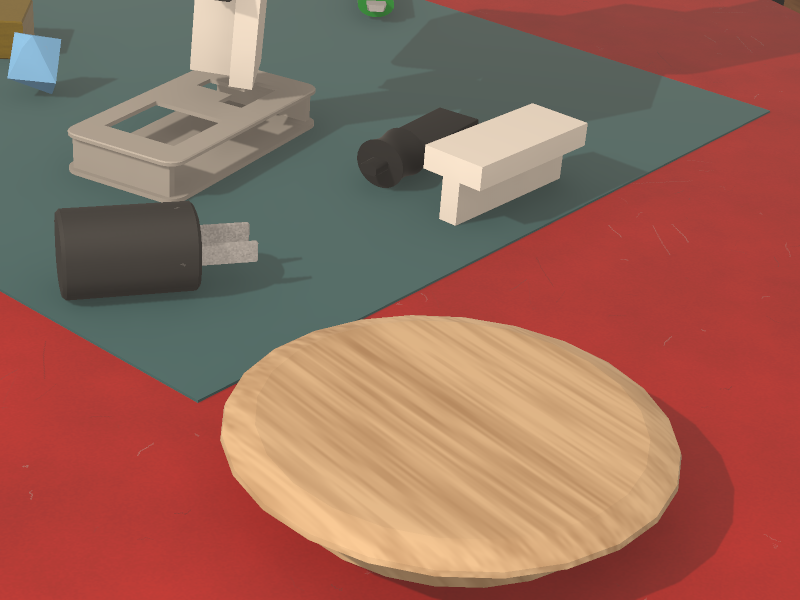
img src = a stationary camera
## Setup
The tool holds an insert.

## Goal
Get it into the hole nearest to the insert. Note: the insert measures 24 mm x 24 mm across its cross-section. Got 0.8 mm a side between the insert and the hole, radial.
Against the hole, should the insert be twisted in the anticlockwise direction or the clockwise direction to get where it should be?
clockwise

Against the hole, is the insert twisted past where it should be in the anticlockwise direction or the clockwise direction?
anticlockwise

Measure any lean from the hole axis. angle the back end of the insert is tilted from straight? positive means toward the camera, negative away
+6°

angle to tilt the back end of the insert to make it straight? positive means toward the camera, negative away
-6°

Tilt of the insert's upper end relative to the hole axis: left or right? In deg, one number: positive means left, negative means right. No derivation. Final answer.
-3

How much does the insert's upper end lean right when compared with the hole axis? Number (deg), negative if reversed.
+3
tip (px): (224, 70)
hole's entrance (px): (231, 89)
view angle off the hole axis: 69°
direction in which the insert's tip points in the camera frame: [-0.14, 0.82, 0.56]

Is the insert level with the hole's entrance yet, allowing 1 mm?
no
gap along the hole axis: 7 mm
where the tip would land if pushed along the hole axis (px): (223, 88)
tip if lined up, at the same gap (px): (232, 71)
